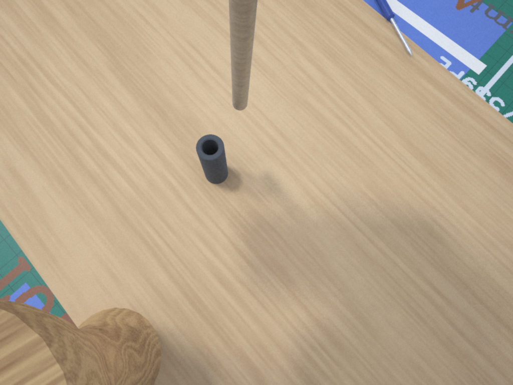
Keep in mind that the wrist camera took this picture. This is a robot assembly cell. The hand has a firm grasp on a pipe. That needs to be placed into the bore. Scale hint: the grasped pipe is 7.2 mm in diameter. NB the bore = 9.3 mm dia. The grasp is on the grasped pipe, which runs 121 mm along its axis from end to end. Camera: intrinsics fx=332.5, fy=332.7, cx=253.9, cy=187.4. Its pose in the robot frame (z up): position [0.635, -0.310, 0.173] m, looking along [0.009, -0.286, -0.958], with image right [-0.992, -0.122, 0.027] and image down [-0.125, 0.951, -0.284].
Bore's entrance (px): (210, 146)
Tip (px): (239, 103)
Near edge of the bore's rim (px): (210, 154)
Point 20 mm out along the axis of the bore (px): (206, 131)
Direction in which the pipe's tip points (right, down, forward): [-0.05, 0.09, 0.99]
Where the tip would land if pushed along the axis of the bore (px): (240, 132)
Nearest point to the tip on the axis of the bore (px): (203, 119)

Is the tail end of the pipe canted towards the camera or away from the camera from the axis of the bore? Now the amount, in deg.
Towards, 12°

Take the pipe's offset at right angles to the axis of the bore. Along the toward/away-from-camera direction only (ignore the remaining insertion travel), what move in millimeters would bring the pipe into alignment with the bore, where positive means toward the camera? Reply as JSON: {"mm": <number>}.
{"mm": 6.5}

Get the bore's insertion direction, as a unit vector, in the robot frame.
[0.00, 0.00, -1.00]

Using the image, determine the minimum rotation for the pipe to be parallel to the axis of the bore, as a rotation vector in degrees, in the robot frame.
[11, 3, 0]

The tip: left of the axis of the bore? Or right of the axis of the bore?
Right

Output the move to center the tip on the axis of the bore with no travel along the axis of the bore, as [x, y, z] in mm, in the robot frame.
[15.9, 11.2, 0.0]
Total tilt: 12°
